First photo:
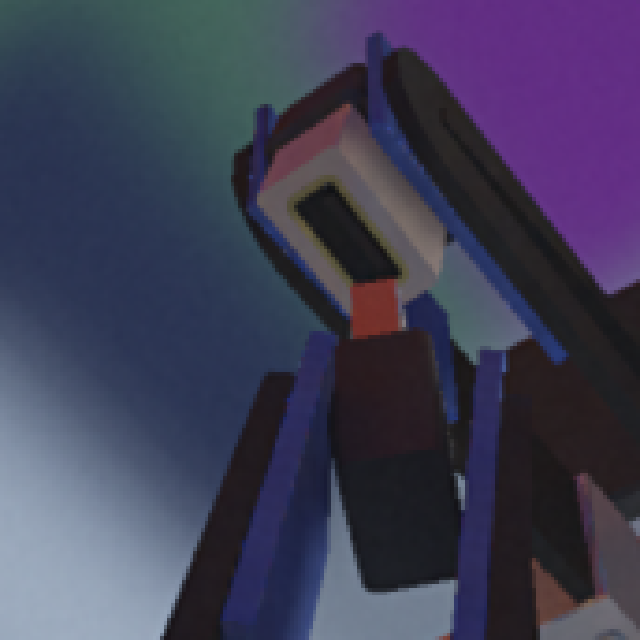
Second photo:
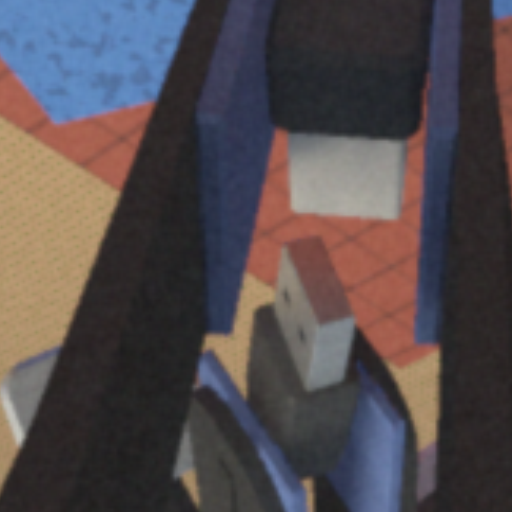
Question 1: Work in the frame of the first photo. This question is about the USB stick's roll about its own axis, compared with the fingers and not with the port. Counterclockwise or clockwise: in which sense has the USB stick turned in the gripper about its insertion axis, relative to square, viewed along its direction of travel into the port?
Counterclockwise
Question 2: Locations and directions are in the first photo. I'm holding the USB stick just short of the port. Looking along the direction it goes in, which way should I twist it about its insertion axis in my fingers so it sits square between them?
Clockwise
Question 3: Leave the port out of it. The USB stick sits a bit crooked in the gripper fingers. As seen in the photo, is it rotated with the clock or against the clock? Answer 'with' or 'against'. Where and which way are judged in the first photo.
against
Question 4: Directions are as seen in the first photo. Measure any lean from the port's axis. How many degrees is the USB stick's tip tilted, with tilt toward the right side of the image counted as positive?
-8°
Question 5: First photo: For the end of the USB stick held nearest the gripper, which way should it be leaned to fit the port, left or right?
left
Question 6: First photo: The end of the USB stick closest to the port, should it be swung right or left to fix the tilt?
It should be swung right.
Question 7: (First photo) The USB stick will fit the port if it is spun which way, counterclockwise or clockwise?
counterclockwise
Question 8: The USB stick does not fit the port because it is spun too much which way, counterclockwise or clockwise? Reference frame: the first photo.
clockwise
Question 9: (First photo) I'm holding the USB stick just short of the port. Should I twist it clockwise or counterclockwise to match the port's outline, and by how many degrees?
Counterclockwise, 27 degrees.
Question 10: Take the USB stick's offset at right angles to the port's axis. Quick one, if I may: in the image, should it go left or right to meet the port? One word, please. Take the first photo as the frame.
left
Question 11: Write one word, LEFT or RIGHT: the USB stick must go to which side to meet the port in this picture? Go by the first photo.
LEFT
